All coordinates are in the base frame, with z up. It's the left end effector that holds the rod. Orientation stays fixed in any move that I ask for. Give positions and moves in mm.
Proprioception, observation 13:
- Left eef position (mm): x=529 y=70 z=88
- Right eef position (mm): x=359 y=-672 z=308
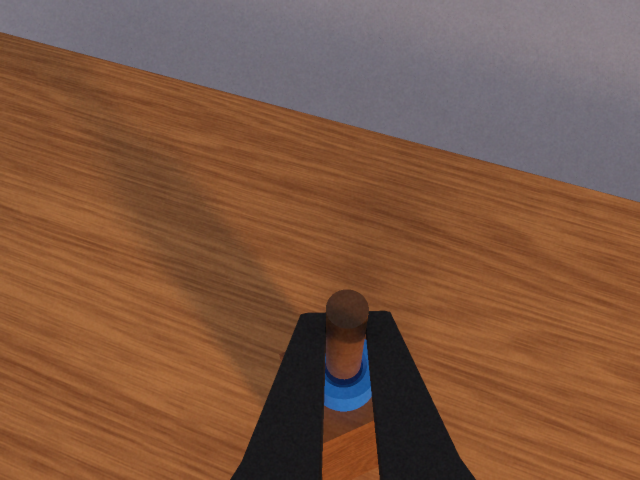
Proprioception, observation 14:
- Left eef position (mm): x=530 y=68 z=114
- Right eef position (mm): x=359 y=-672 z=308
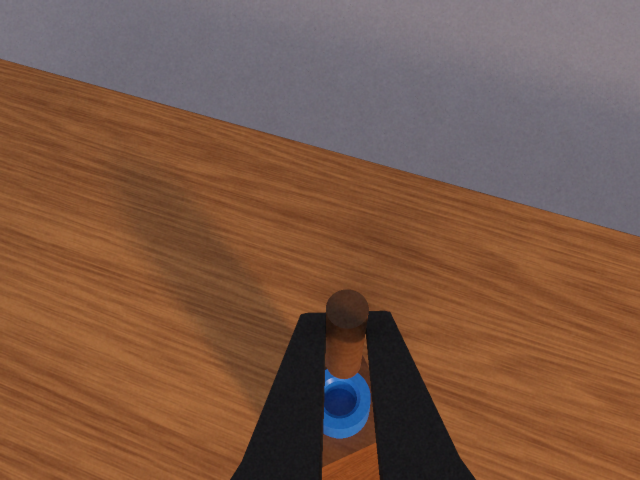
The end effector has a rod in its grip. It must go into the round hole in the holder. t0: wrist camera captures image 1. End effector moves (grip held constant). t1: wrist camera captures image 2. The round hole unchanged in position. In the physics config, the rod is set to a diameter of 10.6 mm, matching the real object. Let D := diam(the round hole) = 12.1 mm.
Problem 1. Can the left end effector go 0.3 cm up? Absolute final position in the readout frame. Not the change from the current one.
x=530 y=68 z=117
